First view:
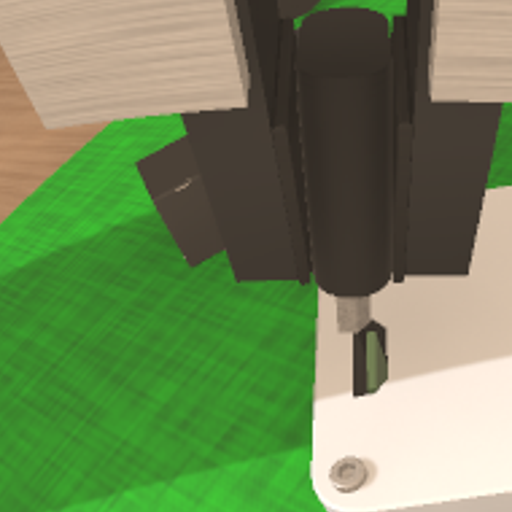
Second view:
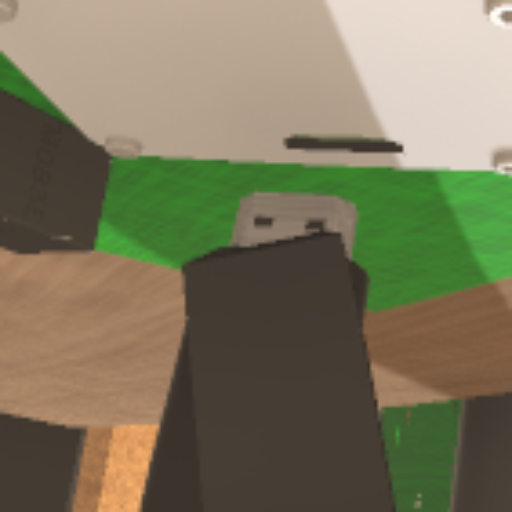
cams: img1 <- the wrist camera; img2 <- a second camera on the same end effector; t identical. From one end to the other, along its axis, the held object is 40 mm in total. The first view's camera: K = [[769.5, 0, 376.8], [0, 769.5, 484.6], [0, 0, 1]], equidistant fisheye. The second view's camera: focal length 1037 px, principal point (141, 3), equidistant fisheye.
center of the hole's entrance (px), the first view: (370, 355)
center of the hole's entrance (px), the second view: (342, 143)
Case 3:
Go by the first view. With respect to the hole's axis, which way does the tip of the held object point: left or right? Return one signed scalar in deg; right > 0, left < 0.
-13
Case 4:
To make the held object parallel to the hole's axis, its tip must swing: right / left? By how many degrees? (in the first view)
13 degrees right
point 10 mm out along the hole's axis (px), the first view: (351, 309)
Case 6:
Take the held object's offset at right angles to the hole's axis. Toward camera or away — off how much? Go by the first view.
4.4 mm away from the camera.
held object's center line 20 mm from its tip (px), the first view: (349, 185)
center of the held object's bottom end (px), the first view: (354, 298)
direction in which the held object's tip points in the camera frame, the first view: [0.01, 0.53, 0.85]
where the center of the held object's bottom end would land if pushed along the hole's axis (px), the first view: (368, 333)
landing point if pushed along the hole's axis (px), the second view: (305, 143)
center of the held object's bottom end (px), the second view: (298, 202)
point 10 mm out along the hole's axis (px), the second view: (333, 223)
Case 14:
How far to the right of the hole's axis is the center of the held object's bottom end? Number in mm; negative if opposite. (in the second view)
-4.4
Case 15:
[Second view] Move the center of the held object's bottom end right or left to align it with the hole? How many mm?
4.4 mm right
